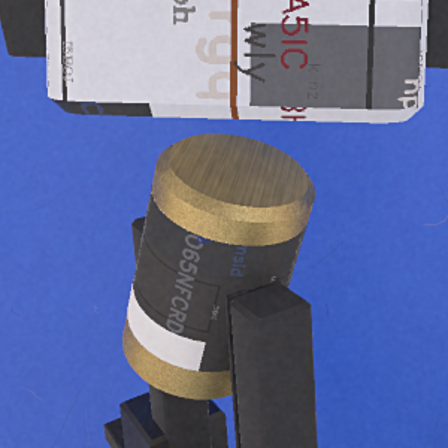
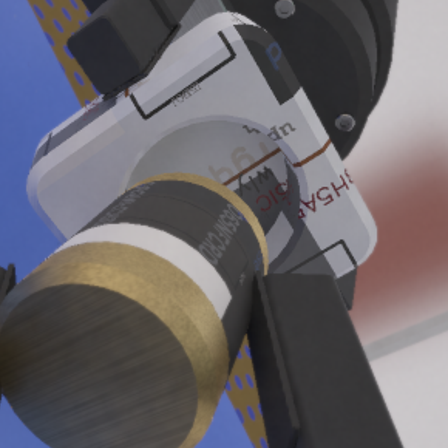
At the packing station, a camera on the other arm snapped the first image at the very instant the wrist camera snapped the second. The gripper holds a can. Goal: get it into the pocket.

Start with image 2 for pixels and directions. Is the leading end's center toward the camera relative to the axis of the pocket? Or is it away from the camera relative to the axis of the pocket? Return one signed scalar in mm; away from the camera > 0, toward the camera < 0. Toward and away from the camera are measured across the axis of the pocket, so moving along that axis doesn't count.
0.2
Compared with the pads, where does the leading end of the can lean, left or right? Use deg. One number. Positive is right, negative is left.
18
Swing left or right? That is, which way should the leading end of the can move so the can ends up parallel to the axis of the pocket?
left
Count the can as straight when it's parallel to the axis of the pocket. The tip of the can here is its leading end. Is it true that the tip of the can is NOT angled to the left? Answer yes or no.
yes
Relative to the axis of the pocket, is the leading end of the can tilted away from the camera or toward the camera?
away
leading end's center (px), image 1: (239, 167)
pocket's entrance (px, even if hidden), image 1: (246, 100)
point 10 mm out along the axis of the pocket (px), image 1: (245, 152)
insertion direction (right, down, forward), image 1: [0.03, -0.99, -0.14]
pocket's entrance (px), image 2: (212, 212)
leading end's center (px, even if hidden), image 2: (184, 253)
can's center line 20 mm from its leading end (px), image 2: (154, 295)
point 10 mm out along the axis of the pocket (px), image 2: (219, 231)
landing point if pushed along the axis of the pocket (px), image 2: (177, 223)
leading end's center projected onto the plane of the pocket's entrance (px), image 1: (240, 95)
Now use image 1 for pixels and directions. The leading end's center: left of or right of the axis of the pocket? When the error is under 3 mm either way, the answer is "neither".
neither
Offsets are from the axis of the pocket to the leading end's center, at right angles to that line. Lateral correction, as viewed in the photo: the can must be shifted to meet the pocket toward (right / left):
Right
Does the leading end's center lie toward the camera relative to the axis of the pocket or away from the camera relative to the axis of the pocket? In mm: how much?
7.5 mm away
